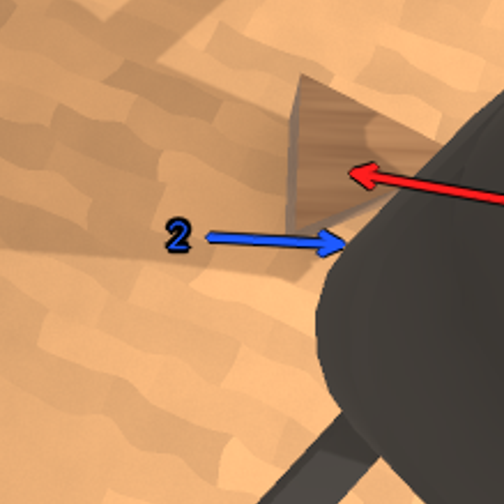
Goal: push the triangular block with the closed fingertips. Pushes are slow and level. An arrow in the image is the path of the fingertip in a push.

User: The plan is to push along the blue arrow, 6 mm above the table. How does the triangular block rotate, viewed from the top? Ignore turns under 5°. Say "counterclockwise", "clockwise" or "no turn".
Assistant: counterclockwise
